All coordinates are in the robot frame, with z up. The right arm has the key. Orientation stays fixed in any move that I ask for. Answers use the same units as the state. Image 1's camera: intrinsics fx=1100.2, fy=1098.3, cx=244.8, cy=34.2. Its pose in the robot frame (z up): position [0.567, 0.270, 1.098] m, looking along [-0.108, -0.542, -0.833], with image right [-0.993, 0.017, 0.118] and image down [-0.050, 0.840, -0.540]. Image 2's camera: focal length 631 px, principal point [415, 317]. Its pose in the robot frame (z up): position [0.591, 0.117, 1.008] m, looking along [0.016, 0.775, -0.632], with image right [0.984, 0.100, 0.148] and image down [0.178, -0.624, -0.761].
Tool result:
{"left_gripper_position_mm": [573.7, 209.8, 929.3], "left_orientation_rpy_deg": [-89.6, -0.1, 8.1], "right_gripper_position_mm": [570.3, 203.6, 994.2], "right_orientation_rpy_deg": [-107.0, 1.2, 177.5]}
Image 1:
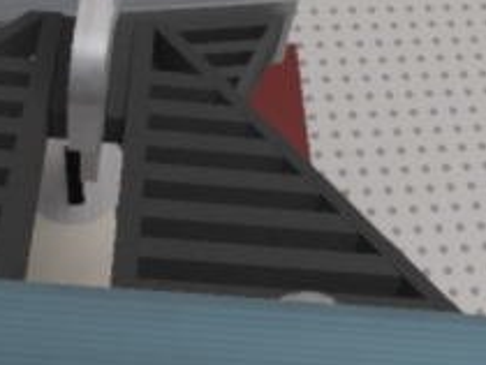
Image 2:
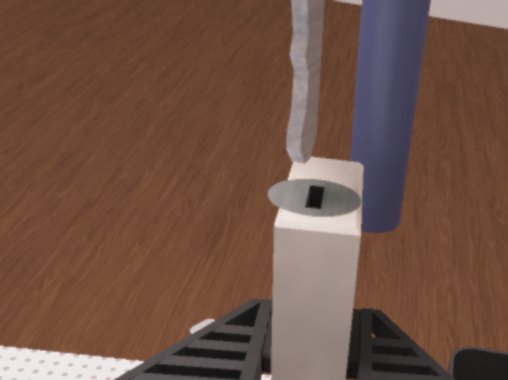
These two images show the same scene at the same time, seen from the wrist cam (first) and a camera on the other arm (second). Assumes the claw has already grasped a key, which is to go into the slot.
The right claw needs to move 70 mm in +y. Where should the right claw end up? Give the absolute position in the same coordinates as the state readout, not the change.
[570.3, 273.6, 994.2]
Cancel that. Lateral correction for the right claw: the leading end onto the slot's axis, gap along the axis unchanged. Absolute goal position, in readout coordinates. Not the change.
[572.7, 203.9, 994.2]
